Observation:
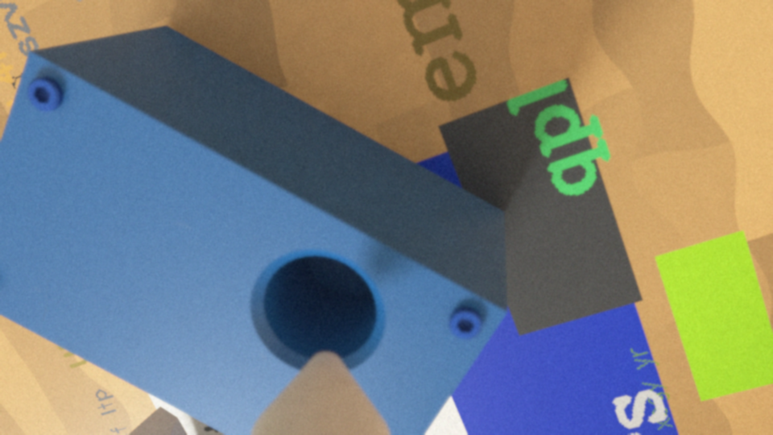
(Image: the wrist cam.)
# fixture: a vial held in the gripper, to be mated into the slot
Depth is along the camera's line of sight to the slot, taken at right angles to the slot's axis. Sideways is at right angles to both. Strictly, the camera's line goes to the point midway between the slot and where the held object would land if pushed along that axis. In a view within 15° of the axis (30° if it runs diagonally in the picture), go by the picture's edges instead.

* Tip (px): (326, 364)
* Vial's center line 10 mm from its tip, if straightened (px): (312, 395)

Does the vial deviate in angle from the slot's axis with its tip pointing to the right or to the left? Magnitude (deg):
Left, 12.5 degrees
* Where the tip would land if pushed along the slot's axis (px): (339, 332)
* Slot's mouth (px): (317, 314)
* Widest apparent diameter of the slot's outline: 117 px
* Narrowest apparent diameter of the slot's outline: 102 px
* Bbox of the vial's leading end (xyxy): [310, 351, 341, 376]
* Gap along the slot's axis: 11.6 mm

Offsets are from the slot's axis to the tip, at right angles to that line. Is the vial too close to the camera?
No.

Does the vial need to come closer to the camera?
Yes.
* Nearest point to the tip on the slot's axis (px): (301, 344)

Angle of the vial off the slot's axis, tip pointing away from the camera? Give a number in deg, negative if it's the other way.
-3.6

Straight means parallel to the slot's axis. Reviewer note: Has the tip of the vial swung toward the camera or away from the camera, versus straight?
The tip has swung 3.6° toward the camera.
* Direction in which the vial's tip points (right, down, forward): [-0.03, -0.46, 0.89]
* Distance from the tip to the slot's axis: 5.6 mm
